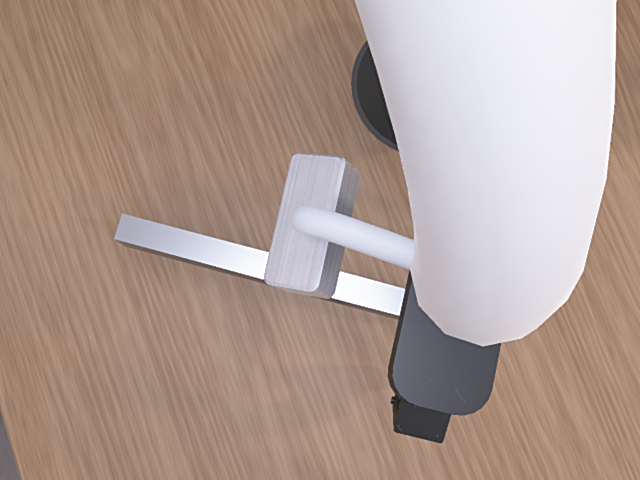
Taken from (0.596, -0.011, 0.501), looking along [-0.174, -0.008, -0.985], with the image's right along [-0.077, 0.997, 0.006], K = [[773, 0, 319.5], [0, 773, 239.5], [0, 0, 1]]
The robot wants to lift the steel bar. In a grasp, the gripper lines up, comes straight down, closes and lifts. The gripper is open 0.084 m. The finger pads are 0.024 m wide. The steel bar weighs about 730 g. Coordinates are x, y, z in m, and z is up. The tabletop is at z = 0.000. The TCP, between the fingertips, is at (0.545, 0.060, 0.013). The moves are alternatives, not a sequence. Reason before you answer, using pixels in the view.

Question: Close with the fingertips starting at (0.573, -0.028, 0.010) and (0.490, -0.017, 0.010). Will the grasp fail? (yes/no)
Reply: Open fingertips: (290, 338) and (318, 210)
Their height above the table: 0.010 m
Way in: clear.
The fingers overlap it by 0.019 m from their tips.
Width at the pads: 0.016 m
Once gripped, the pads press on it head-on.
Weight: about 730 g
Center of mass: (272, 270), 0.020 m horizontally from the middle of where it's gripped
The pads can hold that.
Answer: no

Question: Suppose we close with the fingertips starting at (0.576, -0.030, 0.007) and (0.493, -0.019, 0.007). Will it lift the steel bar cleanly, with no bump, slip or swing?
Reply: Open fingertips: (287, 342) and (314, 215)
Their height above the table: 0.007 m
Way in: clear.
The fingers overlap it by 0.022 m from their tips.
Width at the pads: 0.017 m
Once gripped, the pads press on it head-on.
Weight: about 730 g
Center of mass: (272, 270), 0.019 m horizontally from the middle of where it's gripped
The pads can hold that.
Answer: Yes.

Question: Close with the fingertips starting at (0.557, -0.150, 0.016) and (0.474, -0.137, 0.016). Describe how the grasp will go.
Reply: Open fingertips: (98, 297) and (134, 171)
Their height above the table: 0.016 m
Way in: clear.
The fingers overlap it by 0.013 m from their tips.
Width at the pads: 0.016 m
Once gripped, the pads press on it head-on.
Weight: about 730 g
Center of mass: (272, 270), 0.096 m horizontally from the middle of where it's gripped
That's more twist than the pads can resist.
Answer: It swings in the fingers, since they grip too far from its center of mass.

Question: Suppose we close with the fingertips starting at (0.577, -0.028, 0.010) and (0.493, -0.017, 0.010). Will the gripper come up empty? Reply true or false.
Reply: Open fingertips: (290, 343) and (317, 216)
Their height above the table: 0.010 m
Way in: clear.
The fingers overlap it by 0.019 m from their tips.
Width at the pads: 0.017 m
Once gripped, the pads press on it head-on.
Weight: about 730 g
Center of mass: (272, 270), 0.021 m horizontally from the middle of where it's gripped
The pads can hold that.
Answer: false

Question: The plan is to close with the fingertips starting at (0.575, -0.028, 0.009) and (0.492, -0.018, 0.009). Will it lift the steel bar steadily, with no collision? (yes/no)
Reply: Open fingertips: (289, 341) and (317, 214)
Their height above the table: 0.009 m
Way in: clear.
The fingers overlap it by 0.019 m from their tips.
Width at the pads: 0.017 m
Once gripped, the pads press on it head-on.
Weight: about 730 g
Center of mass: (272, 270), 0.020 m horizontally from the middle of where it's gripped
The pads can hold that.
Answer: yes
